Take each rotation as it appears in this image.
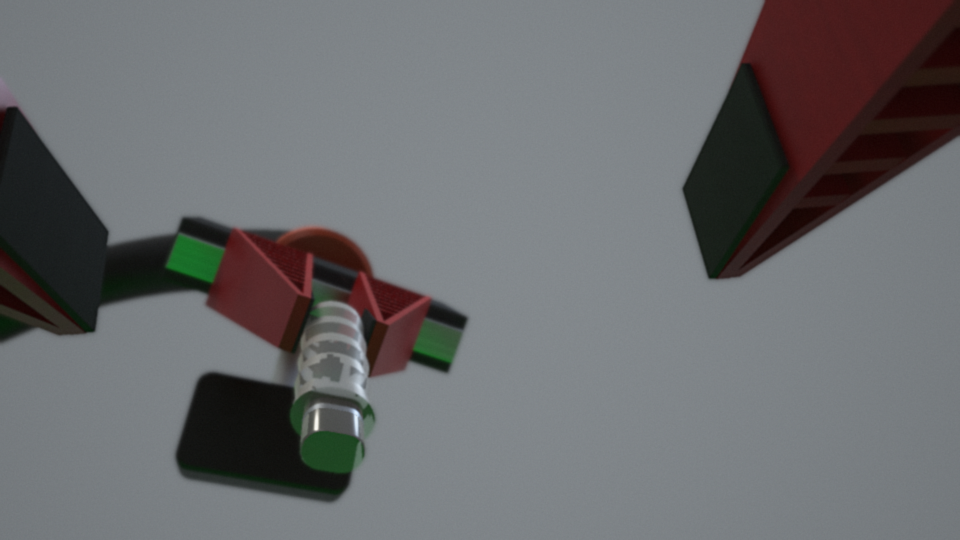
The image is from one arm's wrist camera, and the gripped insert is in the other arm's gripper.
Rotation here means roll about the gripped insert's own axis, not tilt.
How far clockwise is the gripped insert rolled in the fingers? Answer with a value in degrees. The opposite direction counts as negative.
-7
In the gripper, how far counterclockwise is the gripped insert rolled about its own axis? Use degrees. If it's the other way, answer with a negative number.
7
